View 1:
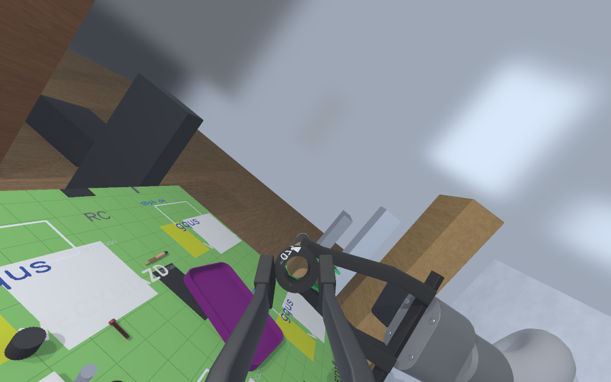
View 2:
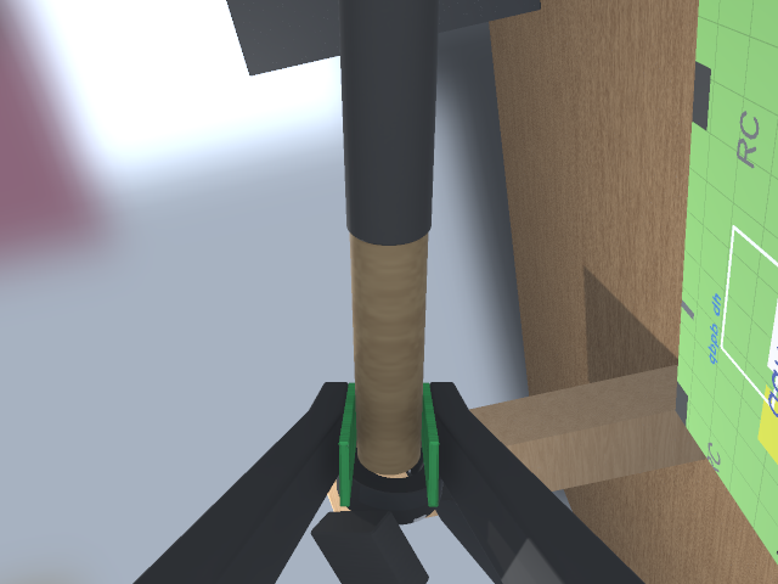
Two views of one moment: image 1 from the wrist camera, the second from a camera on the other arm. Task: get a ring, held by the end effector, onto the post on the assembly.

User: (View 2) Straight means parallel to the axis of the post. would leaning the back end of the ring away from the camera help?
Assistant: yes
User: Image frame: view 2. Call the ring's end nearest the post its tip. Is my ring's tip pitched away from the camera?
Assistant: Yes.
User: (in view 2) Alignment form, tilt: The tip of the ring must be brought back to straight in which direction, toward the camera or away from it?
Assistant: The tip must be brought back 7.5° toward the camera.
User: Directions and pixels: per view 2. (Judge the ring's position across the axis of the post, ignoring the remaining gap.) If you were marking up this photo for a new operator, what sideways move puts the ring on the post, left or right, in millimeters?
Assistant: Left, 1.0 mm
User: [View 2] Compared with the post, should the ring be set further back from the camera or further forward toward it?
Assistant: Further forward
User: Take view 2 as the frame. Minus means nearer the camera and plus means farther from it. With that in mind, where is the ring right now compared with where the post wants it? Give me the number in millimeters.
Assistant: +1.5 mm
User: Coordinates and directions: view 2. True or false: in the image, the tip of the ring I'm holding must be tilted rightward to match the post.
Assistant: False
